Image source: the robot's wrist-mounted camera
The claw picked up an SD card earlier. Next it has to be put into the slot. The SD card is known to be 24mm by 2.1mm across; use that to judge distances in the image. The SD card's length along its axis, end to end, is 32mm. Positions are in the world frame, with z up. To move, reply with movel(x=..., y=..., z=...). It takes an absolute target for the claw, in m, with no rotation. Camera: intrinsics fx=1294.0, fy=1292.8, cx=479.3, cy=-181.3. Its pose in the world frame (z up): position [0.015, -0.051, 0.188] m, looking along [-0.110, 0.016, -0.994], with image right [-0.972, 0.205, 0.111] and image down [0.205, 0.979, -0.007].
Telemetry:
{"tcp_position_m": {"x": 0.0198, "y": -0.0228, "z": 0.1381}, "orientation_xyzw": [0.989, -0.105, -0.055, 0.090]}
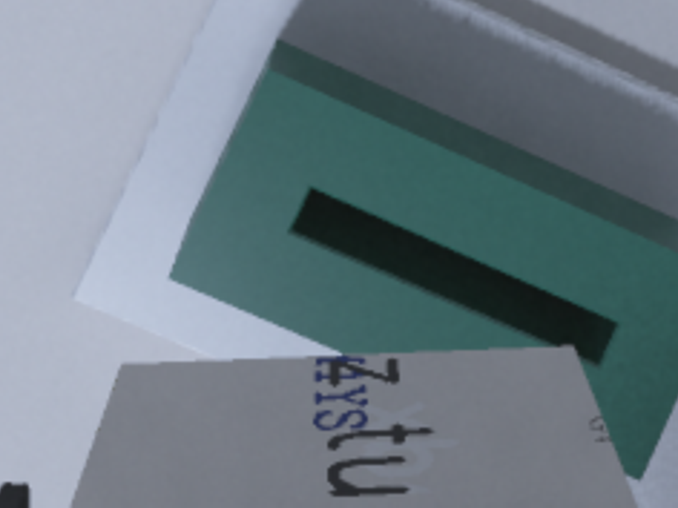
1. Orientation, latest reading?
[0.989, -0.105, -0.055, 0.090]

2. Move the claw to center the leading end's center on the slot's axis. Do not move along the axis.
movel(x=0.0127, y=-0.0171, z=0.1381)
